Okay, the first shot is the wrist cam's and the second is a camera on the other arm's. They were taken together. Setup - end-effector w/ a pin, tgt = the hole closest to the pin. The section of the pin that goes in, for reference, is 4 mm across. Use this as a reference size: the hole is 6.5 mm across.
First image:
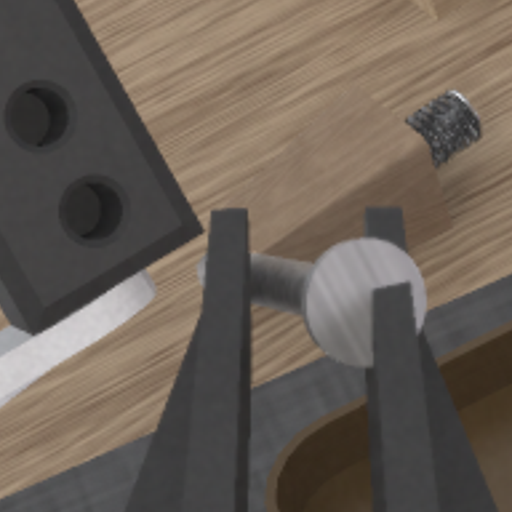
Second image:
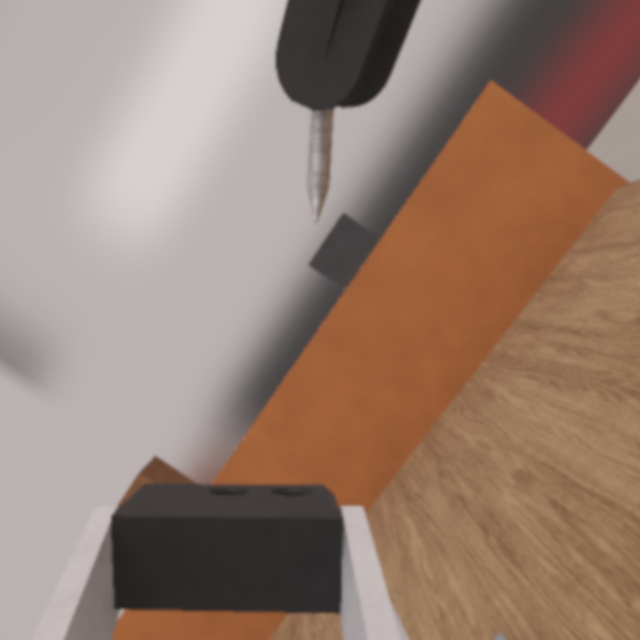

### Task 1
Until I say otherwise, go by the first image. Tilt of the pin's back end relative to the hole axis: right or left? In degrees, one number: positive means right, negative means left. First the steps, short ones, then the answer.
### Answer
Tip at [199, 266]
30 mm back along its center line: [316, 292]
If it were straight, that would be at [295, 283]
The difference has a component of 21.7 px right
At about 13.06 px/mm, that's 21.7 / 13.06 = 1.7 mm
Its back end leans asin(1.7 / 30) = 3° that way, so its tip points left
So: +3
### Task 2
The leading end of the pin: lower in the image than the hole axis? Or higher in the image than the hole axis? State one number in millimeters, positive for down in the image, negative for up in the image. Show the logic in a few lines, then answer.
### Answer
Tip at [199, 266], hole at [95, 211]
Gap along the axis ≈ 48.4 mm
Pushed straight in, it lands at [96, 249]
Its miss has a component of 38.0 px down in the image
Scale that way ≈ 9.11 px/mm
Offset = 38.0 / 9.11 = 4.2 mm
So: +4.2
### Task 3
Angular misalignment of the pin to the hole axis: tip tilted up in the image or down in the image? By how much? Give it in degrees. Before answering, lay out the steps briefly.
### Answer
Tip at [199, 266]
30 mm back along its center line: [316, 292]
If it were straight, that would be at [295, 283]
The difference has a component of 9.4 px down in the image
At about 13.63 px/mm, that's 9.4 / 13.63 = 0.7 mm
Its back end leans asin(0.7 / 30) = 1° that way, so its tip points up in the image
So: 1° up
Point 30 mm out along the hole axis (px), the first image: [152, 215]
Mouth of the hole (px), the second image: [292, 491]
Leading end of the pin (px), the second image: [315, 222]
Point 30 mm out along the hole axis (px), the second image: [293, 330]
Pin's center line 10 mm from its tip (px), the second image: [319, 163]
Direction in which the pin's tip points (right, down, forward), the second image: [-0.04, 0.99, 0.13]
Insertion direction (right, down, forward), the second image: [0.01, 0.99, 0.17]
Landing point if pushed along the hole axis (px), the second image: [312, 493]
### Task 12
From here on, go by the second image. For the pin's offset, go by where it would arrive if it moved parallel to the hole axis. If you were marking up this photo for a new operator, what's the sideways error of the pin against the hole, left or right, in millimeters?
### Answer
Right, 3.8 mm
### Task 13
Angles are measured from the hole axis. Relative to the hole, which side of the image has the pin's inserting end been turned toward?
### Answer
Left
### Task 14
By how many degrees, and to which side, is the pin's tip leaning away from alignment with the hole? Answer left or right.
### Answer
3 degrees, left
